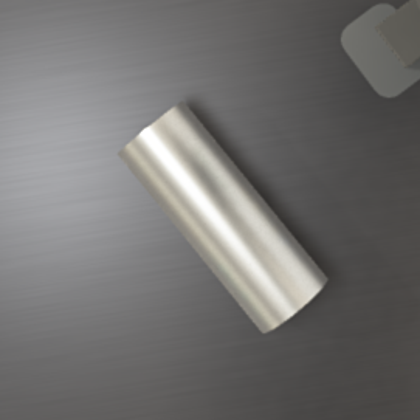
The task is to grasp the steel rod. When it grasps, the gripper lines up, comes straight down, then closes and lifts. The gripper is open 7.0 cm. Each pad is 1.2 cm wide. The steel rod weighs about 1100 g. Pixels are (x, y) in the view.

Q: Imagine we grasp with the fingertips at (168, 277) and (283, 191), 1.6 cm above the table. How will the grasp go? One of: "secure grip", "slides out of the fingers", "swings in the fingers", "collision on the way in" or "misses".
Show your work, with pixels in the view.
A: Way in: clear.
The fingers overlap it by 2.5 cm from their tips.
Width at the pads: 4.1 cm
Once gripped, the pads press on it head-on.
Weight: about 1100 g
Center of mass: (222, 216), 0.8 cm horizontally from the middle of where it's gripped
The pads can hold that.
Answer: secure grip
